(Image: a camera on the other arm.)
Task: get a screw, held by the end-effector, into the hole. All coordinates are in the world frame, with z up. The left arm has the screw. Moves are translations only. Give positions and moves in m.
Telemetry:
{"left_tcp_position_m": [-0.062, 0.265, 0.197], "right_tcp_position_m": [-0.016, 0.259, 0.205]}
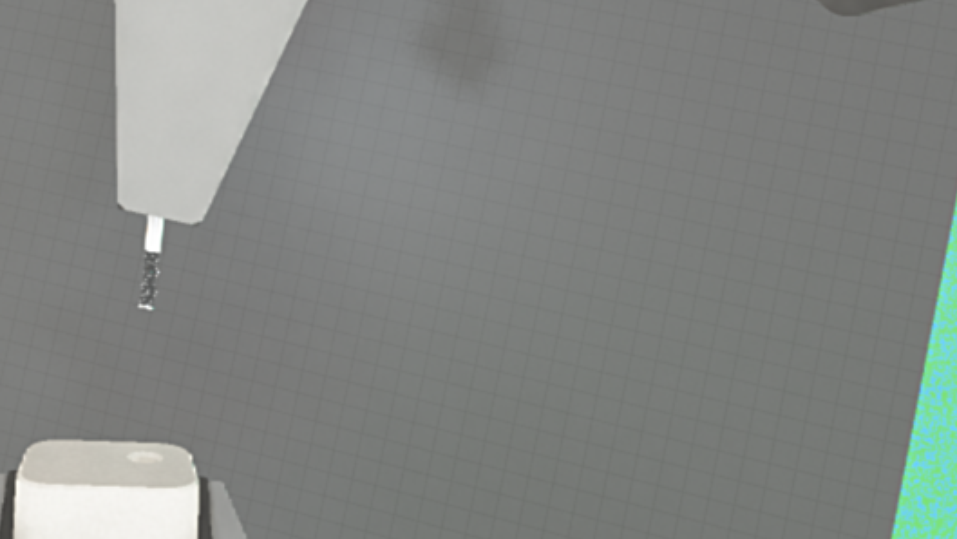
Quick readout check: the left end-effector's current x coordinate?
-0.062
